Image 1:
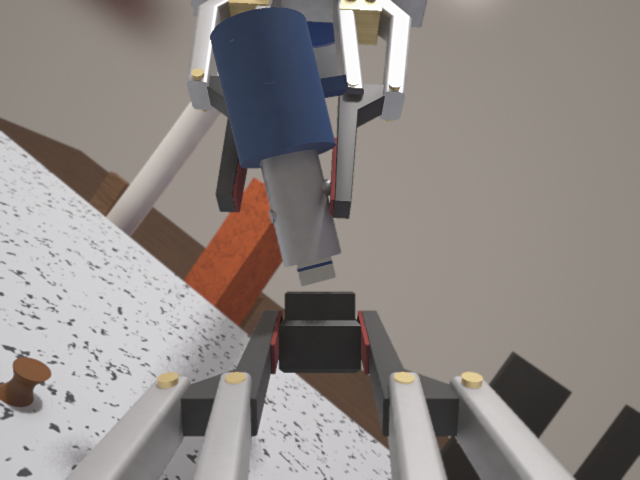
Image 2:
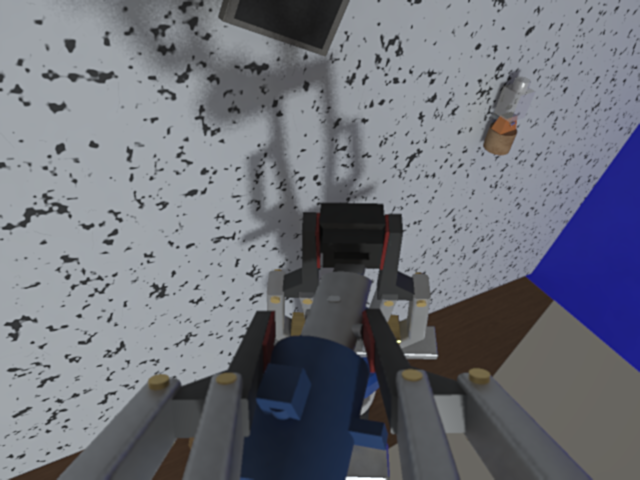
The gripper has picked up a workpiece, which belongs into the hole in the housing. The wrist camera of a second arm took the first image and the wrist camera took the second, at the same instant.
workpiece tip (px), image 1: (318, 281)
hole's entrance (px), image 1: (319, 292)
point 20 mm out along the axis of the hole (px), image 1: (319, 230)
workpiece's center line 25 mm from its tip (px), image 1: (300, 205)
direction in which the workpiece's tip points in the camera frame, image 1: [0.23, 0.97, 0.01]
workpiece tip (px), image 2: (350, 266)
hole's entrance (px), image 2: (351, 256)
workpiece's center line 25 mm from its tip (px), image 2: (333, 320)
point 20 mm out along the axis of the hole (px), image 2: (352, 296)
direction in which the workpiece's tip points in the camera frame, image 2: [0.27, -0.69, 0.67]
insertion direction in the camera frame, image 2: [0.04, -0.66, 0.75]
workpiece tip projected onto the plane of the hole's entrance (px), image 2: (350, 259)
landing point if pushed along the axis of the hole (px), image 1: (318, 292)
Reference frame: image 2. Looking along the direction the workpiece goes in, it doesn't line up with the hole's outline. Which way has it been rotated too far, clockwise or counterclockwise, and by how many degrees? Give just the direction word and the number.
counterclockwise 13
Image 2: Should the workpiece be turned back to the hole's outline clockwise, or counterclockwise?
clockwise
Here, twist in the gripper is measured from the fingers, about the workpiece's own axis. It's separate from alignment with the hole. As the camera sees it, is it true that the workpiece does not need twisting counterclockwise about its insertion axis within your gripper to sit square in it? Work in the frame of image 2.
Yes
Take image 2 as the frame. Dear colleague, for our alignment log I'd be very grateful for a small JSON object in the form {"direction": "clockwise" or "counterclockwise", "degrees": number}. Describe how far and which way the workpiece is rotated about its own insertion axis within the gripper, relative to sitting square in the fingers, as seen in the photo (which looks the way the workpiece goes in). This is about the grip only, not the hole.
{"direction": "counterclockwise", "degrees": 14}
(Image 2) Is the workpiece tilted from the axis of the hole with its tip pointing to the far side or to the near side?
near side
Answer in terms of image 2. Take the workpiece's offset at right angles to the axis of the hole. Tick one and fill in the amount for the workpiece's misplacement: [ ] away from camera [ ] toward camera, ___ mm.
Away from camera, 2 mm
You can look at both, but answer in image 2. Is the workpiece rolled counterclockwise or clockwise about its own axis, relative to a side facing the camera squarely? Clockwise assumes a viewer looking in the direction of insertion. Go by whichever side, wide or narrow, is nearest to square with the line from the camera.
counterclockwise
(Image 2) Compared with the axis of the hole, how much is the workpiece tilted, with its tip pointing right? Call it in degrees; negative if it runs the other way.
14
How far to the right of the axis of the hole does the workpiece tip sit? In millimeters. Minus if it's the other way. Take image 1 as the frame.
0
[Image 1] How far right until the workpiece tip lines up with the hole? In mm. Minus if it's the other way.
0
